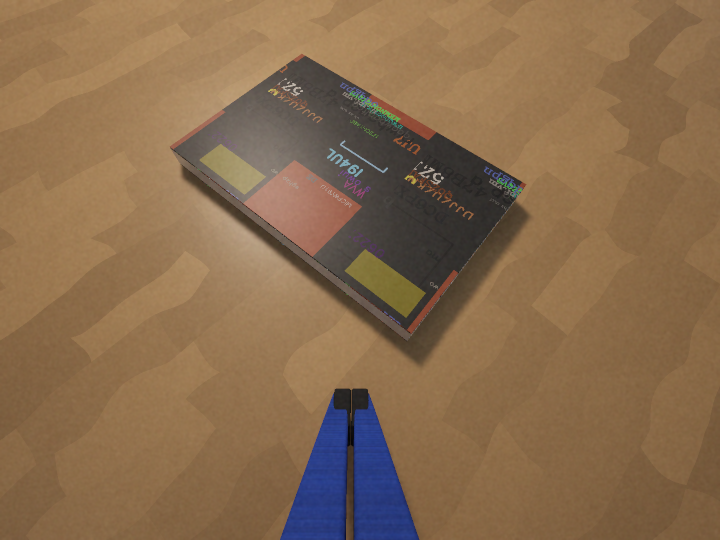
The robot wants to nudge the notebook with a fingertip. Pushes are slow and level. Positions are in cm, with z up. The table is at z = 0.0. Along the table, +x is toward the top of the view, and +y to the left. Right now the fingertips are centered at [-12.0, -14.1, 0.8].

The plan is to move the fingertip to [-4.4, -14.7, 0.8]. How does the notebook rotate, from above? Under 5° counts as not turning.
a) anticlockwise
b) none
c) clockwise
a
